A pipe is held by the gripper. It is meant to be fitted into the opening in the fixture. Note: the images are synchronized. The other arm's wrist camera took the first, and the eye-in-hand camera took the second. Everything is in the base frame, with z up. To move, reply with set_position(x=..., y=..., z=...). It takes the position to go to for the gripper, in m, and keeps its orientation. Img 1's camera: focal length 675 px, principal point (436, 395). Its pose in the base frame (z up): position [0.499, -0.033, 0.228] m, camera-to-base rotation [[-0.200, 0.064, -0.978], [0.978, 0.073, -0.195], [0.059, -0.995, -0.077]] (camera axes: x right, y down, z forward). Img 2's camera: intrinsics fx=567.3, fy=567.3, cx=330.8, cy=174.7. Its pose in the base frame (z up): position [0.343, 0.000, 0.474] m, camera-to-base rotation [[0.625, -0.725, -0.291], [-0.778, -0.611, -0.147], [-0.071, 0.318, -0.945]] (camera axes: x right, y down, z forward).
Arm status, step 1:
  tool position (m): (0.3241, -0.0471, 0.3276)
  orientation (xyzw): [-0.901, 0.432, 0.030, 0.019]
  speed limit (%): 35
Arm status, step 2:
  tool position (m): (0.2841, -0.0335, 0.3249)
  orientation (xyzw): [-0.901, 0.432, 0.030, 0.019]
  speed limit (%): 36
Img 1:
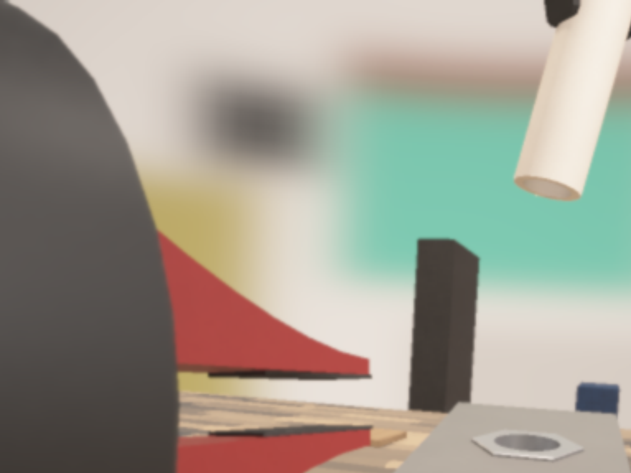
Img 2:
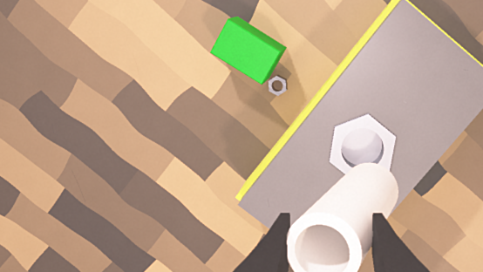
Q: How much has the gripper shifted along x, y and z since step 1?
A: (-0.0400, 0.0136, -0.0027)
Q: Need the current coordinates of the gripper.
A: (0.2841, -0.0335, 0.3249)
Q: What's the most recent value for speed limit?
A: 36%
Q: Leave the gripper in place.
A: set_position(x=0.2841, y=-0.0335, z=0.3249)
